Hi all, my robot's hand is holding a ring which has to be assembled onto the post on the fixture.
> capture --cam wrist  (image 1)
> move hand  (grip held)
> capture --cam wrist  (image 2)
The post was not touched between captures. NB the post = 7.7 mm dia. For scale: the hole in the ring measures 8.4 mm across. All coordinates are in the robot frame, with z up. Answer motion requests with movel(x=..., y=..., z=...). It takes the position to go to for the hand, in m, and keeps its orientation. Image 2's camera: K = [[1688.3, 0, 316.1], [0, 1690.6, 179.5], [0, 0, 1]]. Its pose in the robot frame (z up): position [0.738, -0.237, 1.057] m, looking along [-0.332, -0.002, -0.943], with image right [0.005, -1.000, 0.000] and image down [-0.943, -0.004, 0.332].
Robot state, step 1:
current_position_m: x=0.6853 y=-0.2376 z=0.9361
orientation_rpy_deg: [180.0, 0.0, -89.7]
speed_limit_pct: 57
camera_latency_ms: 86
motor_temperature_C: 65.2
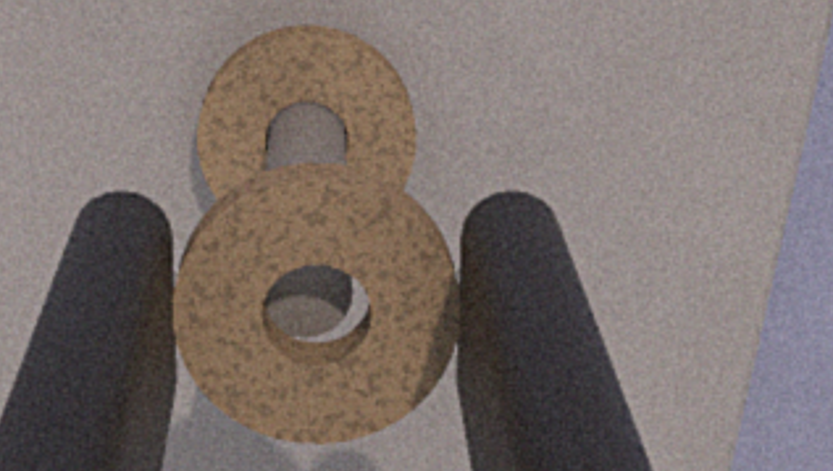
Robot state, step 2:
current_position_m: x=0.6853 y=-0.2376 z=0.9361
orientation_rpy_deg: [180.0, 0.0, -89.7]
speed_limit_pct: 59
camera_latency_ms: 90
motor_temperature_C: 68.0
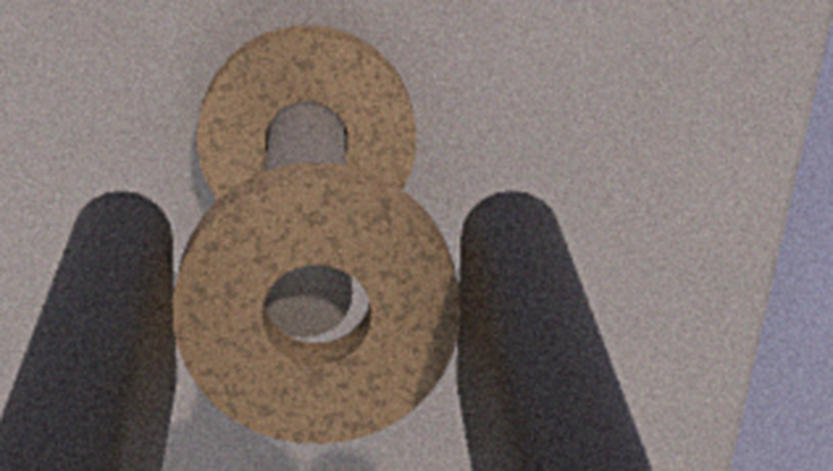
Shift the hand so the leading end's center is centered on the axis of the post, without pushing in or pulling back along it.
movel(x=0.6853, y=-0.2366, z=0.9361)

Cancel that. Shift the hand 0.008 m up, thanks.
movel(x=0.6853, y=-0.2376, z=0.9441)
